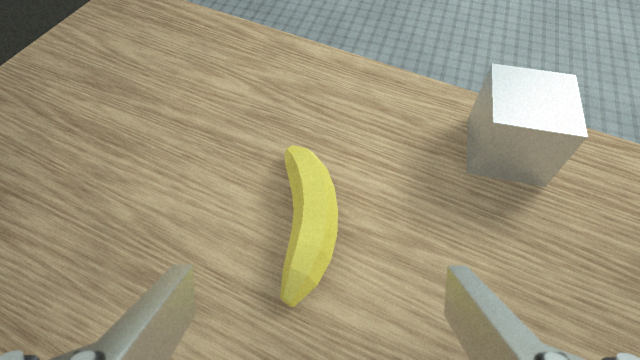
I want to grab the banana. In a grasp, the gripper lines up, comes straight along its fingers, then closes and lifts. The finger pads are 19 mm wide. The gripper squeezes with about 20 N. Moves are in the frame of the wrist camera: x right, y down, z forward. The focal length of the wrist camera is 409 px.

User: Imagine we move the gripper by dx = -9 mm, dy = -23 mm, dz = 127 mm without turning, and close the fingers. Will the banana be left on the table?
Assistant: No.

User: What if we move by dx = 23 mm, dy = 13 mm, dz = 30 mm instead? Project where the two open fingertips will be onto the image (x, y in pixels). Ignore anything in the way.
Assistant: (270, 300) and (477, 301)

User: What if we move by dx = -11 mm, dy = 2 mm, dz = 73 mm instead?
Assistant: (216, 256) and (382, 256)
